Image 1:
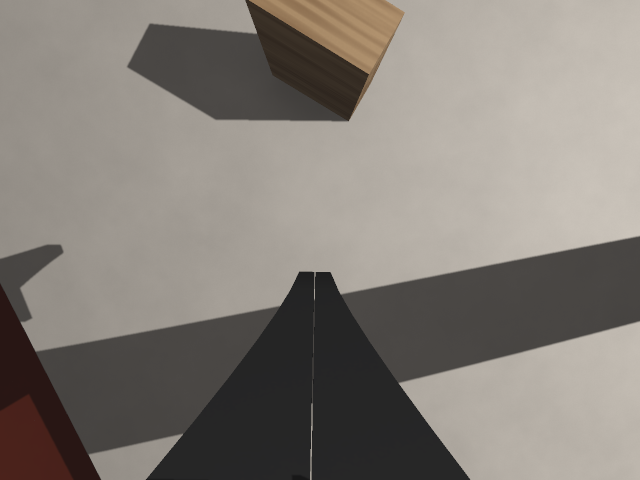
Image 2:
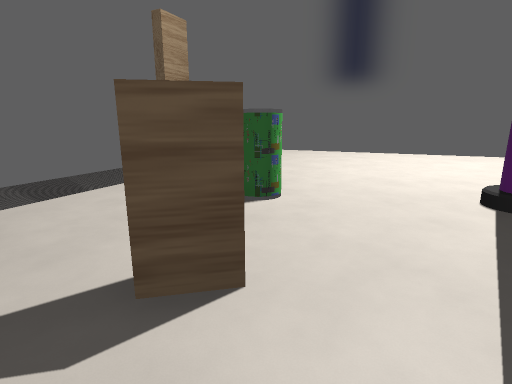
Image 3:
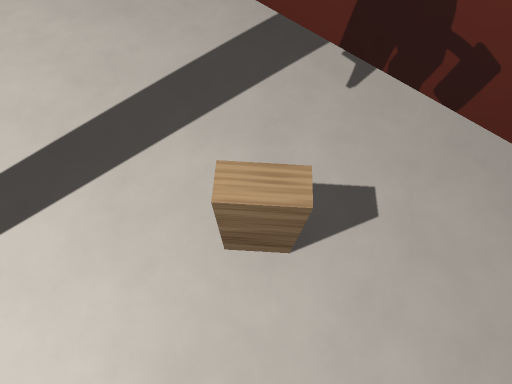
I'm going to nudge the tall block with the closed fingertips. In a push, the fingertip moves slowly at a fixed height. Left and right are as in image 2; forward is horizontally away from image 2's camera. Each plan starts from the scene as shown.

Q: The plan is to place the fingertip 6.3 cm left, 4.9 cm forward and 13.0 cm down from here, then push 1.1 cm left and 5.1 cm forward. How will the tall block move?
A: It starts to tip over.

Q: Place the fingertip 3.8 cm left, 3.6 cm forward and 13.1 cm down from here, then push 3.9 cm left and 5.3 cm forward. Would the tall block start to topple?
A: Yes.
